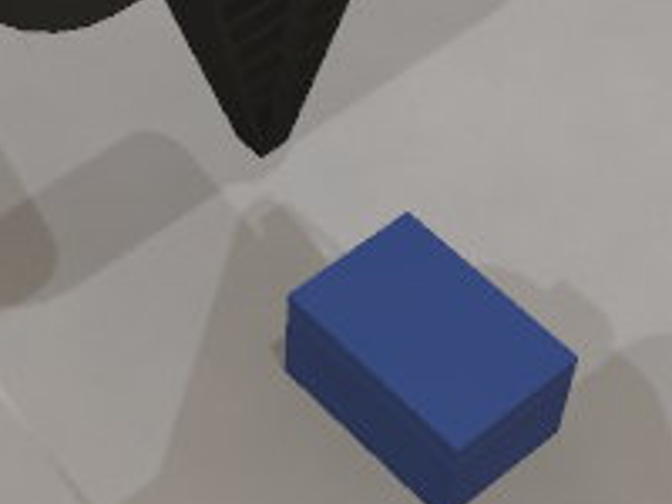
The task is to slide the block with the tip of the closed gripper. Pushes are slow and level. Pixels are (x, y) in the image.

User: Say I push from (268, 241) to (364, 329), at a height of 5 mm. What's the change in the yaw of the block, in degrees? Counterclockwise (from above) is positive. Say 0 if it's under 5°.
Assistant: 0
